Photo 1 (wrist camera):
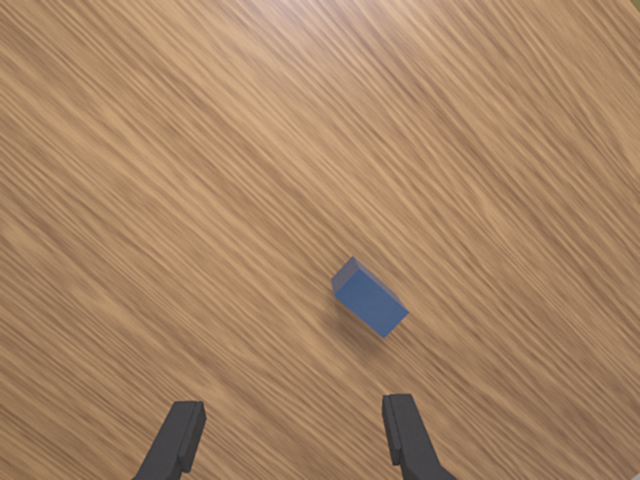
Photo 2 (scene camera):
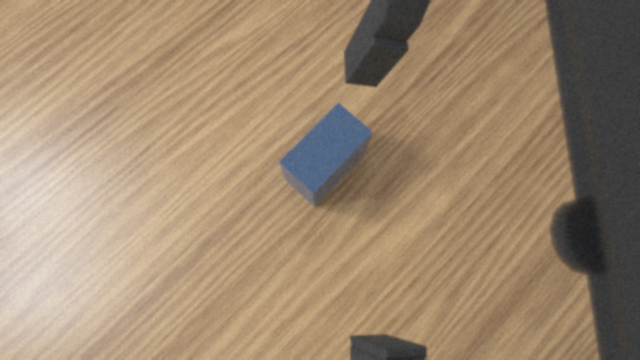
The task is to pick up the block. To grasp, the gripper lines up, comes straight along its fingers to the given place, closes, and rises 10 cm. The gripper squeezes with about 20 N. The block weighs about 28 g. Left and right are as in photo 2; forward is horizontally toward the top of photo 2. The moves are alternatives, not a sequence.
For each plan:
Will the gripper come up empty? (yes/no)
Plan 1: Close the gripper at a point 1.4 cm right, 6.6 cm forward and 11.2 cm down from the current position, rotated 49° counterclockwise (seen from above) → yes
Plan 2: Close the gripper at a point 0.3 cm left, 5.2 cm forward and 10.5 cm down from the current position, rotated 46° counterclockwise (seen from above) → no
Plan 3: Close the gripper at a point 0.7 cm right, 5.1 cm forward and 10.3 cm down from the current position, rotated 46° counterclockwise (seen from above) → no
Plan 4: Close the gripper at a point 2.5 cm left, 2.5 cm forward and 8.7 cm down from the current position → yes
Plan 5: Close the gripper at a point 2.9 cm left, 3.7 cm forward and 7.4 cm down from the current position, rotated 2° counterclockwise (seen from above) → yes
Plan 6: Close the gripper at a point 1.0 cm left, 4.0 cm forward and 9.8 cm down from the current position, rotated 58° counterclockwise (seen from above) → no
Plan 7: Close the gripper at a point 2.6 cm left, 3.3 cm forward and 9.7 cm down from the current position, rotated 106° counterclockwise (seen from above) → yes
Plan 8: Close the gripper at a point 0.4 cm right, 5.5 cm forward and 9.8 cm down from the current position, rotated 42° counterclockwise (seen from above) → no
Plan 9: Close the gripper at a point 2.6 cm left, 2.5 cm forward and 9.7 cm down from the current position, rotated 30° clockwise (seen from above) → yes
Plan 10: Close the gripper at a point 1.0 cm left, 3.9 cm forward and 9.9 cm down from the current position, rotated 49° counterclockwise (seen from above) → no
